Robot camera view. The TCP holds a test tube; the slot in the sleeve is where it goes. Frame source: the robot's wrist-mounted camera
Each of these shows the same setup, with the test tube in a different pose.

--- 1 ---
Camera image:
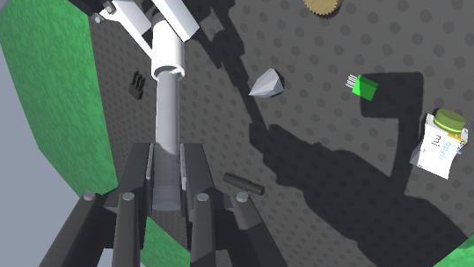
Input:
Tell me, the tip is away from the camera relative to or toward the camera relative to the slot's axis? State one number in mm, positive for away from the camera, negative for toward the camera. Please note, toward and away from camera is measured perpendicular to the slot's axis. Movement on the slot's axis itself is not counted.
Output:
0.0
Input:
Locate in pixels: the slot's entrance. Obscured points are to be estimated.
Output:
[168, 74]
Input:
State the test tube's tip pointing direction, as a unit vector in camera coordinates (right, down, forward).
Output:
[0.02, -0.86, 0.52]

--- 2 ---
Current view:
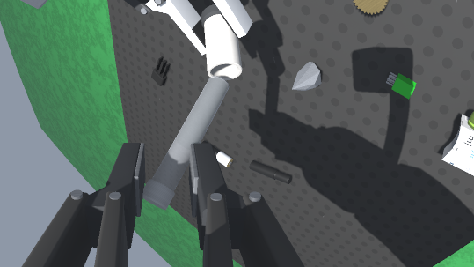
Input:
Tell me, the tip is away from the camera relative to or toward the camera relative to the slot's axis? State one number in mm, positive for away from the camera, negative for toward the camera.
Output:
+3.1
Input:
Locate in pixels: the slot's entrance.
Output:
[224, 72]
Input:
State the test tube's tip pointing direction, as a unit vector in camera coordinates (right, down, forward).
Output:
[0.49, -0.79, 0.38]

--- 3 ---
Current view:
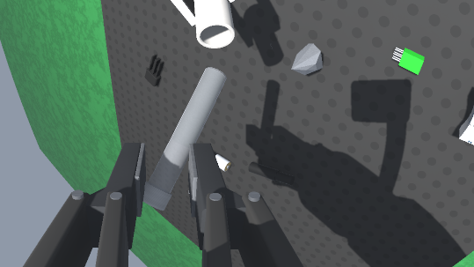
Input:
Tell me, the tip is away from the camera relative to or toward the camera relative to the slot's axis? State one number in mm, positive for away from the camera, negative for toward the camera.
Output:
+16.8
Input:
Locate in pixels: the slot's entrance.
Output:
[215, 36]
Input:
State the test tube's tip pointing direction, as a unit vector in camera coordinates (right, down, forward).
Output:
[0.45, -0.87, 0.18]
